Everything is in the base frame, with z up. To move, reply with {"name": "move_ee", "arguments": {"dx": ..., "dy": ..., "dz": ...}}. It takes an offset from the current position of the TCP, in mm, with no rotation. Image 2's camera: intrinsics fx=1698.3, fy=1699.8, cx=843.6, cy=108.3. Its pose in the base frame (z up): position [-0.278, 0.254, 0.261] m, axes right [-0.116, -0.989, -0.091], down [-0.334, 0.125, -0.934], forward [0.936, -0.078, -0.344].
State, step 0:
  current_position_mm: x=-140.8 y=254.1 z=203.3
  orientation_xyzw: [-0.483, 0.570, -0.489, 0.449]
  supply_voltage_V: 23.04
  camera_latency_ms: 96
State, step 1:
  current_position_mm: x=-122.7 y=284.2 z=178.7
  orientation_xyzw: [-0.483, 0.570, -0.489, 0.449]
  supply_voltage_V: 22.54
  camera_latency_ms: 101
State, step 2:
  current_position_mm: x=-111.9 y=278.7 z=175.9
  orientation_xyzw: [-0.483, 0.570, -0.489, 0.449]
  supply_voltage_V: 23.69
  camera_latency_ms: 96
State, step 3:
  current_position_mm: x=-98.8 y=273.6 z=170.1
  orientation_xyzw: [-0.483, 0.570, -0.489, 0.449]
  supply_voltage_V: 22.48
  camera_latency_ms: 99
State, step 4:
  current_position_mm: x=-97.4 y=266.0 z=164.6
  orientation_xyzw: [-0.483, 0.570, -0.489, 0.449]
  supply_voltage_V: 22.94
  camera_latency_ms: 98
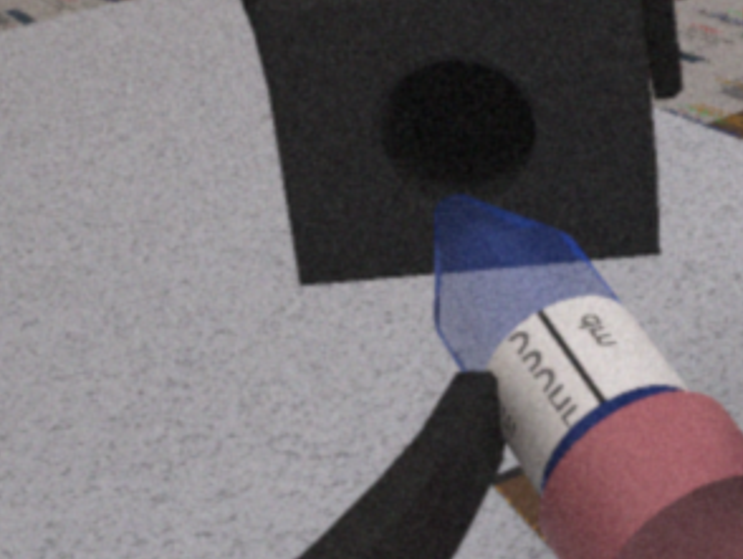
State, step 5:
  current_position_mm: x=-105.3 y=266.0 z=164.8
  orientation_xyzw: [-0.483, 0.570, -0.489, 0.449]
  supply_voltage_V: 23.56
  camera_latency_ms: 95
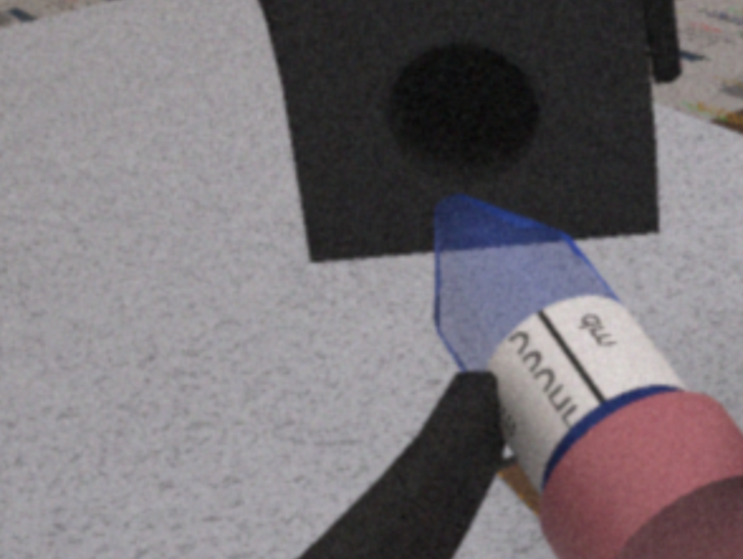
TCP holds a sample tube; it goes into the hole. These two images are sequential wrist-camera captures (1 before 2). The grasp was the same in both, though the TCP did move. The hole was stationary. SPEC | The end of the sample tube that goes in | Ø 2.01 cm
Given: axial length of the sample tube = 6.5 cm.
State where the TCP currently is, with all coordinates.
x=-105.3 y=266.0 z=164.8
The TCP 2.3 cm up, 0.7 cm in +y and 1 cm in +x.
{"name": "move_ee", "arguments": {"dx": 10.0, "dy": 7.0, "dz": 23.0}}
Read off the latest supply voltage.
23.56 V
